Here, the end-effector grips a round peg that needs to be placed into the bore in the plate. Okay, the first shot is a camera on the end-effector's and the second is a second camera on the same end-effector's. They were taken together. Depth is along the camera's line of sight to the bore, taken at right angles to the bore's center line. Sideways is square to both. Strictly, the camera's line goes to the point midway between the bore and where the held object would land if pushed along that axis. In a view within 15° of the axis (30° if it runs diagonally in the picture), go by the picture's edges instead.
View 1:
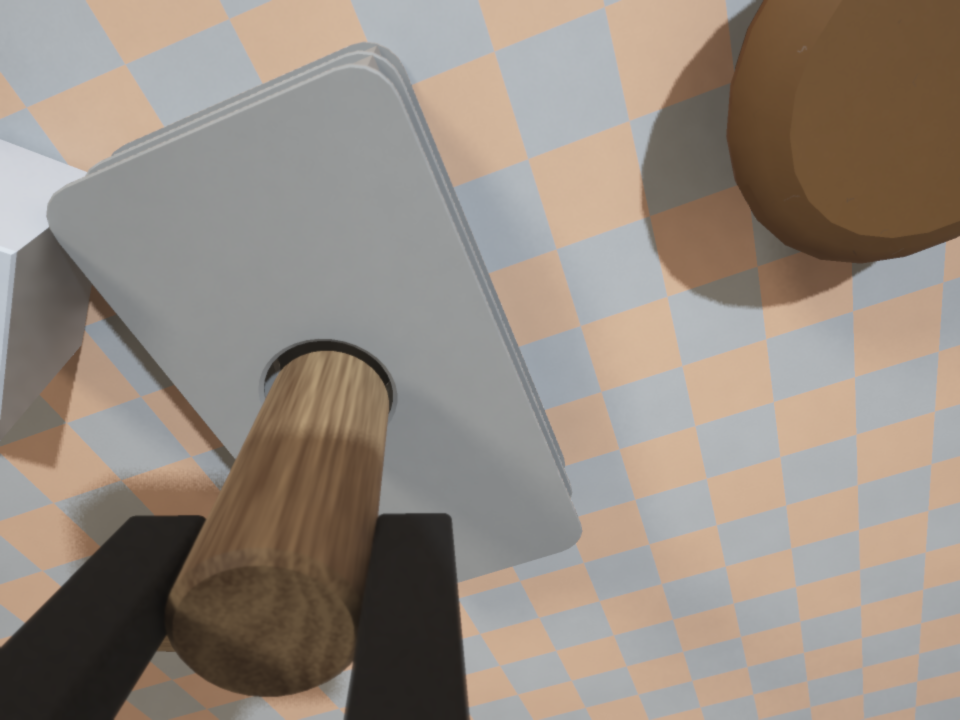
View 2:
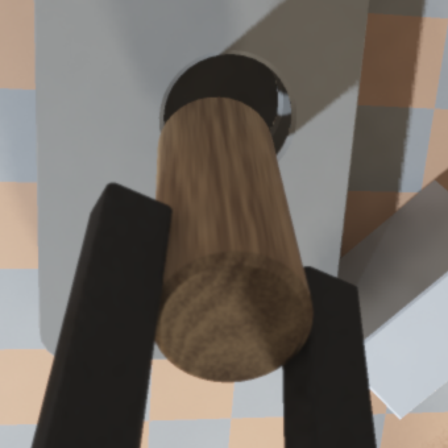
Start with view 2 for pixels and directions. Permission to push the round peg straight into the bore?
No. Tilt the round peg's tail end 8° to the right and 6° toward the viewer, pivoting on its tip. Move the round peg 5.7 mm to the right and 1.8 mm toward the viewer. Then guide it straight in.
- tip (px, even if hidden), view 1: [331, 401]
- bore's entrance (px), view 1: [328, 396]
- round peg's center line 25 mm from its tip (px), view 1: [313, 463]
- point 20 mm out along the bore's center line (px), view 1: [316, 452]
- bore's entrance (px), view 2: [229, 119]
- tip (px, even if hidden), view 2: [215, 148]
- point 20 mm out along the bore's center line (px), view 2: [242, 143]
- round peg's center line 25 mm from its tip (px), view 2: [220, 201]
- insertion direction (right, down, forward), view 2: [-0.18, -0.34, 0.92]
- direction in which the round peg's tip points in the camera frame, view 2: [-0.09, -0.48, 0.87]
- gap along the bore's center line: 9.3 mm
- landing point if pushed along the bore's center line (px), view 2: [210, 136]
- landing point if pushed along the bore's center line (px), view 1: [336, 377]

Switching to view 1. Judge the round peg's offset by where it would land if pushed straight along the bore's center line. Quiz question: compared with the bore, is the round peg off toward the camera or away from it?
Toward it

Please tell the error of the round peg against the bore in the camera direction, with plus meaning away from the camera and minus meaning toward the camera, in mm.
-6.0 mm

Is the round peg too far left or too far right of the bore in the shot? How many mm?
Right, 0.7 mm

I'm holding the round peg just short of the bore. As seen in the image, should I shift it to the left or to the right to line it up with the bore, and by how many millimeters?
To the left, 0.7 mm
